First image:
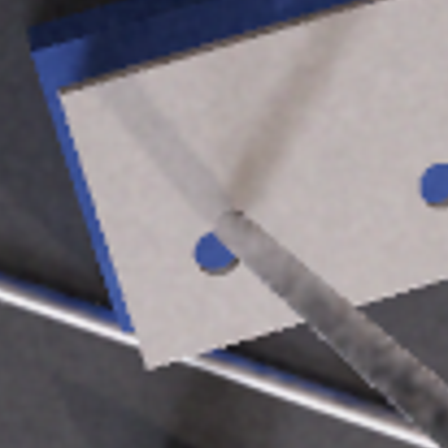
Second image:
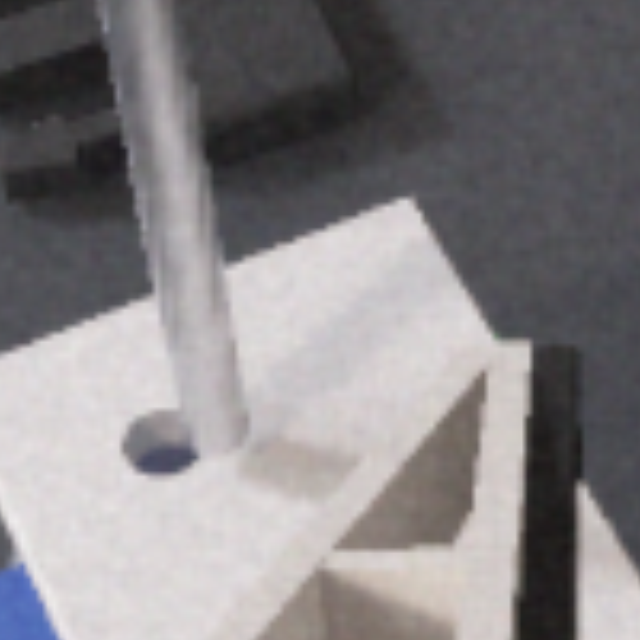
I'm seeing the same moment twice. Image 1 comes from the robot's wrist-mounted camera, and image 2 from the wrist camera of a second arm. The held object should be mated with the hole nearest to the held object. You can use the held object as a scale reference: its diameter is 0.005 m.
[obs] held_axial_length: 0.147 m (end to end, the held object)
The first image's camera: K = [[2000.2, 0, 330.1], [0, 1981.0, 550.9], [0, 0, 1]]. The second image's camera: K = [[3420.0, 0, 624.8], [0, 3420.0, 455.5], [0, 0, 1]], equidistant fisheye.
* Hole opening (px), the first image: (217,253)
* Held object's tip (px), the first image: (232,227)
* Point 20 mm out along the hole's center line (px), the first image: (234,287)
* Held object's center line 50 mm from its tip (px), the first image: (331,316)
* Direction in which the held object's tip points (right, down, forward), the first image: [-0.26, -0.35, 0.90]
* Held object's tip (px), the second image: (216,427)
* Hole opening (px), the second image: (164,442)
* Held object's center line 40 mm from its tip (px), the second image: (158,108)
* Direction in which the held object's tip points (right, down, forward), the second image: [-0.01, 0.50, 0.86]
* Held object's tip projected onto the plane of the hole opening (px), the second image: (221,452)
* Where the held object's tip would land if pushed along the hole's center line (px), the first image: (230,223)
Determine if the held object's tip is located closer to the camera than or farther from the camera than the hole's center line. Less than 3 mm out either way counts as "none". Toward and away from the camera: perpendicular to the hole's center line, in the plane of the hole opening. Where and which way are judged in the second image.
none
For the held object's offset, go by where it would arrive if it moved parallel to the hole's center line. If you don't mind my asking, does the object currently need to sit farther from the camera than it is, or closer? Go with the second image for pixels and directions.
farther
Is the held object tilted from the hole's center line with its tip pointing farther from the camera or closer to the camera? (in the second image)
Farther
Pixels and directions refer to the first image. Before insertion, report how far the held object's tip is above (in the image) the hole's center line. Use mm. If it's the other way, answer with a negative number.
4.1
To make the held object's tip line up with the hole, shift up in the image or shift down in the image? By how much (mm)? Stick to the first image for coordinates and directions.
Down, 4.1 mm
